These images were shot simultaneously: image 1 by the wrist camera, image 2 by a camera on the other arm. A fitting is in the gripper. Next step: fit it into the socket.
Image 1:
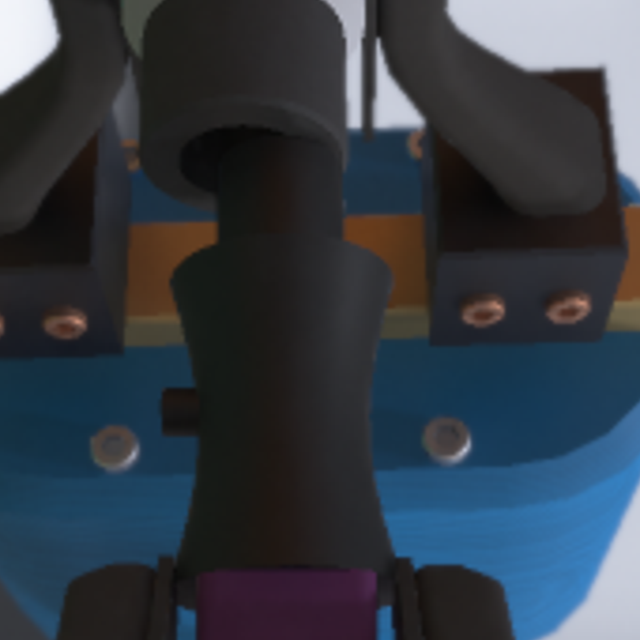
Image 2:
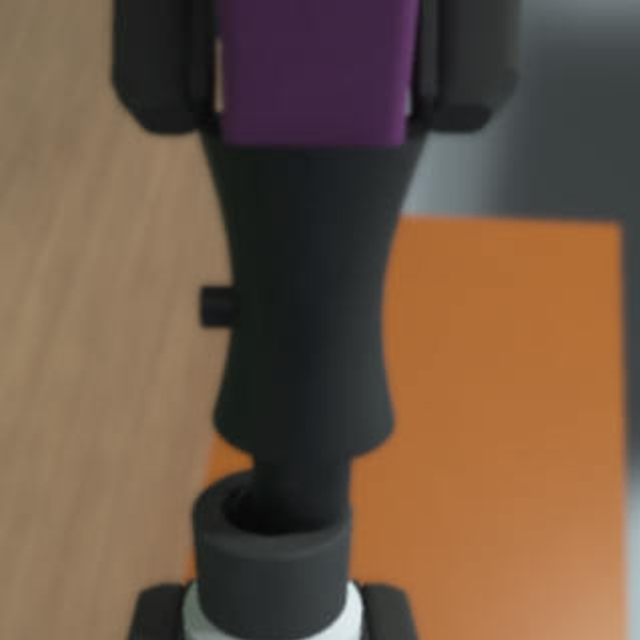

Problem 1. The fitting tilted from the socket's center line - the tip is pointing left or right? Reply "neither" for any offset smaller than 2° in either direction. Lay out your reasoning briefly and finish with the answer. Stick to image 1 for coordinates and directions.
Tip at (279, 166)
30 mm back along its center line: (286, 579)
If it were straight, that would be at (282, 574)
The difference has a component of 4.3 px right
At about 15.75 px/mm, that's 4.3 / 15.75 = 0.3 mm
Its back end leans asin(0.3 / 30) = 1° that way, so its tip points left
Final answer: neither

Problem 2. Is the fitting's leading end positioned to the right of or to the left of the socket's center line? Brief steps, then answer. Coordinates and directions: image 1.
Tip at (279, 166), socket at (243, 163)
Gap along the axis ≈ 0.3 mm
Pushed straight in, it lands at (279, 162)
Its miss has a component of 36.3 px right
Scale that way ≈ 14.08 px/mm
Offset = 36.3 / 14.08 = 2.6 mm
Final answer: right

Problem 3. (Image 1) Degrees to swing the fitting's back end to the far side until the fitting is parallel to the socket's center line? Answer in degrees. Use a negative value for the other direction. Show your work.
If it were straight, the fitting would be seen about 57° from end-on
It's seen about 60° from end-on
Its back end leans 60 - 57 = 3° to the far side, so its tip points to the near side
Final answer: -3
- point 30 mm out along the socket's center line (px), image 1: (241, 569)
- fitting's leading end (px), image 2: (300, 504)
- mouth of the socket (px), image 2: (272, 506)
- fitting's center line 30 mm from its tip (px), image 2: (312, 140)
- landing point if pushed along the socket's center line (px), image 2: (300, 507)
